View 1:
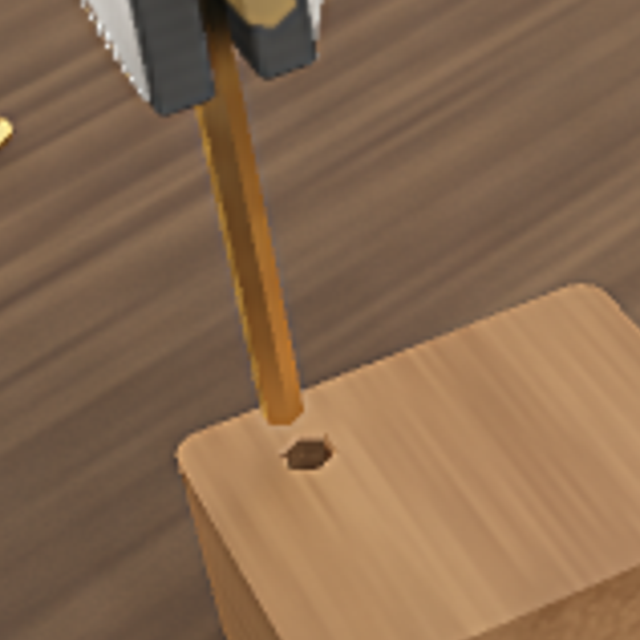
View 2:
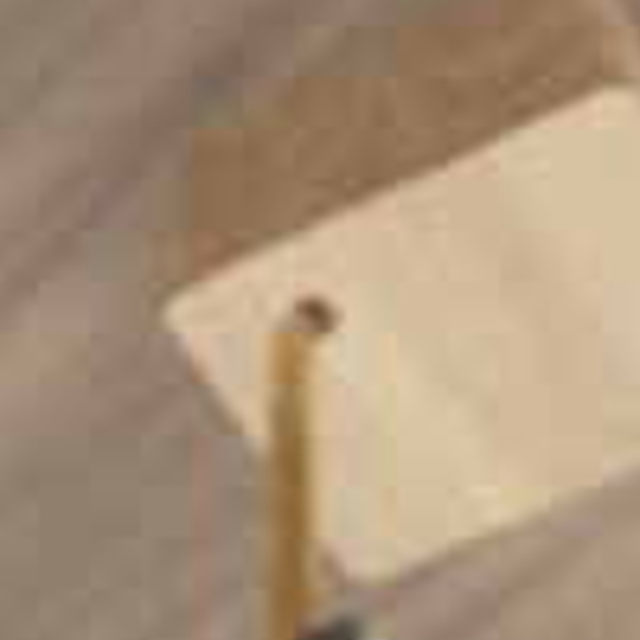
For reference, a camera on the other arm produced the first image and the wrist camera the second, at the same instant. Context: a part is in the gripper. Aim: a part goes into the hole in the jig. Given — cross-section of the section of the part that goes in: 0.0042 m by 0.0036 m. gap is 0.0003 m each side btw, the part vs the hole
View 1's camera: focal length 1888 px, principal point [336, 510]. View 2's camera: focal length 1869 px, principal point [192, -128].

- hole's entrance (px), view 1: [307, 451]
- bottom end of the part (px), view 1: [283, 414]
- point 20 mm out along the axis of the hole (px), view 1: [275, 288]
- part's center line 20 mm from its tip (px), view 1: [248, 246]
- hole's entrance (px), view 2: [312, 320]
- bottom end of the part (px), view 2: [291, 332]
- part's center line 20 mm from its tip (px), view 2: [292, 488]
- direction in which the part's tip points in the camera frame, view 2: [0.04, -0.38, 0.92]
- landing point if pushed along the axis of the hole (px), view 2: [291, 307]
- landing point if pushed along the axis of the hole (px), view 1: [289, 442]
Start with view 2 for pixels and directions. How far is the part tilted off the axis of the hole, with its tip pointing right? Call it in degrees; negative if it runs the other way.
0
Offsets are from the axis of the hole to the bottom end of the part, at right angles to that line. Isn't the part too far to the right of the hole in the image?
No
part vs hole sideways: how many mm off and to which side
1.9 mm, left
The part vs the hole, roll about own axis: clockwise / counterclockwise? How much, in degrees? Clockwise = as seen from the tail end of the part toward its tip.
Unclear from this view: probably between 27° clockwise and 4° counterclockwise. A closer look or another angle would help.
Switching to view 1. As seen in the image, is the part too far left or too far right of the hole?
Too far left
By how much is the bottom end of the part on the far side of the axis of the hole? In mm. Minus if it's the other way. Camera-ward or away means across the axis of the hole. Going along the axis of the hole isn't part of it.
1.8
